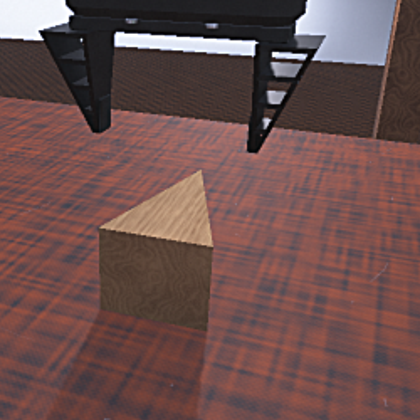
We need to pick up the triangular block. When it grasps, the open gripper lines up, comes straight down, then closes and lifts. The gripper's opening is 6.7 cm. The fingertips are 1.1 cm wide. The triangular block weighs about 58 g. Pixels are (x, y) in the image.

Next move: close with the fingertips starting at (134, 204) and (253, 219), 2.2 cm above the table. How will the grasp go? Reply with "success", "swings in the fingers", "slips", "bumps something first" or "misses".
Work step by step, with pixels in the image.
Way in: clear.
The fingers overlap it by 2.1 cm from their tips.
Width at the pads: 0.9 cm
Once gripped, the pads press on it about 15° from head-on.
Weight: about 58 g
Center of mass: (170, 250), 4.7 cm horizontally from the middle of where it's gripped
The pads can hold that.
Answer: success
